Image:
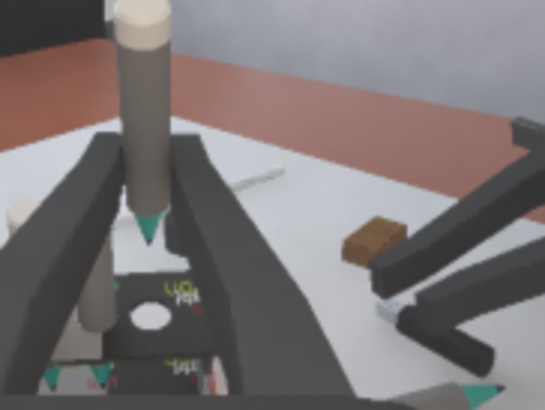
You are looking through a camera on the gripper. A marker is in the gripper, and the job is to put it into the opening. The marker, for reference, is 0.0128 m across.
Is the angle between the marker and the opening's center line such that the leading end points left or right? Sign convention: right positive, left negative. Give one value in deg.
1

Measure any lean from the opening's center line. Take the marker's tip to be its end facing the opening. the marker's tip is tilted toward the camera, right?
no

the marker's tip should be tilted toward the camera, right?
yes

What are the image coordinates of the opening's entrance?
[150, 313]

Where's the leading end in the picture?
[149, 244]

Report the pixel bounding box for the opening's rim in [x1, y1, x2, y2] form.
[130, 298, 170, 329]

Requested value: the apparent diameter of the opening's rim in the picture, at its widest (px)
40

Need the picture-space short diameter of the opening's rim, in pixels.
31

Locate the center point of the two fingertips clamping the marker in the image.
[147, 157]

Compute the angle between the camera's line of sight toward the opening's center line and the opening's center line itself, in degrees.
40

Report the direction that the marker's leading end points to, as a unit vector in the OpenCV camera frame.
[-0.01, 0.72, 0.69]

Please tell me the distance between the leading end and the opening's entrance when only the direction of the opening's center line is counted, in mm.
35.2

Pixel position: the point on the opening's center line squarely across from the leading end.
[149, 237]

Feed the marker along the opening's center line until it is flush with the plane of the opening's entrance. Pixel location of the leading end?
[150, 320]
